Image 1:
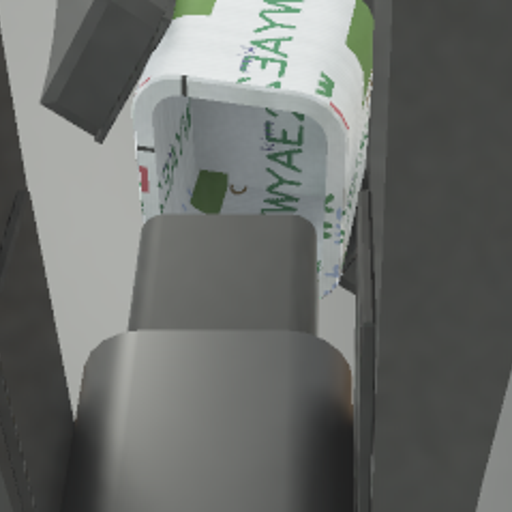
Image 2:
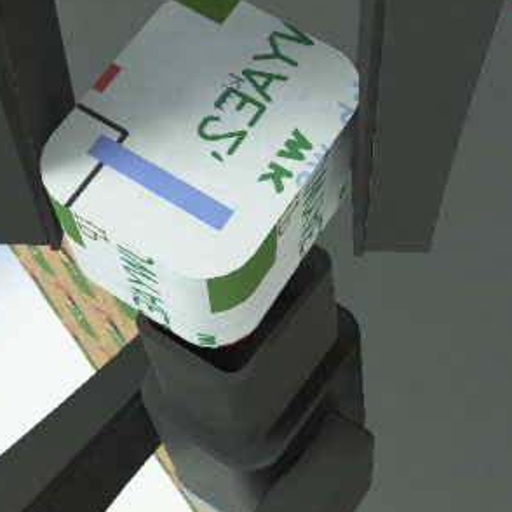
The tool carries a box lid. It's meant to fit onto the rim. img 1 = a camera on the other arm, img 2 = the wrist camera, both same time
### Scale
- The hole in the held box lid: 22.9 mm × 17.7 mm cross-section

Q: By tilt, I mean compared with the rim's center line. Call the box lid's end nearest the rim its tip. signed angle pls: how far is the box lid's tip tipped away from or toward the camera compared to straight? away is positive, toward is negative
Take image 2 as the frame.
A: +10°
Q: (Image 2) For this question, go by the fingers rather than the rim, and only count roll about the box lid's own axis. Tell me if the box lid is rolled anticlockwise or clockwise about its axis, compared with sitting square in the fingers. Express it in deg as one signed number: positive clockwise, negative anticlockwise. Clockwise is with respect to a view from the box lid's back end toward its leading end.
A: +31
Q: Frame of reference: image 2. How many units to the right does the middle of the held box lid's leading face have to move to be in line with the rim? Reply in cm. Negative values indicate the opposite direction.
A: 0.0
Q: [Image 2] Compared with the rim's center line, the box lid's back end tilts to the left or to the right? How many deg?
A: Right, 3°
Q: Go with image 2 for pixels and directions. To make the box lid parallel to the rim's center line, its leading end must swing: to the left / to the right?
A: Right
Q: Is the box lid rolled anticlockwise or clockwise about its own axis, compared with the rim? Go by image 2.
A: Anticlockwise
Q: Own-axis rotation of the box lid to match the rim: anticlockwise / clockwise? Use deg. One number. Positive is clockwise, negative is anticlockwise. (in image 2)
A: +3
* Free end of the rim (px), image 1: (234,307)
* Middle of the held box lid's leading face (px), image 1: (241,199)
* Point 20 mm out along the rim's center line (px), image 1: (242,181)
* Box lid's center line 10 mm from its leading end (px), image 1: (259,137)
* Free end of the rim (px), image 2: (234,290)
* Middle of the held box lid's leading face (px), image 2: (214,211)
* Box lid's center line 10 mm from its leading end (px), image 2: (209,167)
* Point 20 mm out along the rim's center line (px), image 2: (210,193)
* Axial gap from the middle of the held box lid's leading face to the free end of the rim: 1.7 cm
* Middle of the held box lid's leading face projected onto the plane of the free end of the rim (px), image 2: (233,290)
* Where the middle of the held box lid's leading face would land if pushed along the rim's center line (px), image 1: (233,306)
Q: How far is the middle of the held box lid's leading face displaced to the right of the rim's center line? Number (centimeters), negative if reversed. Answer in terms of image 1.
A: 0.0
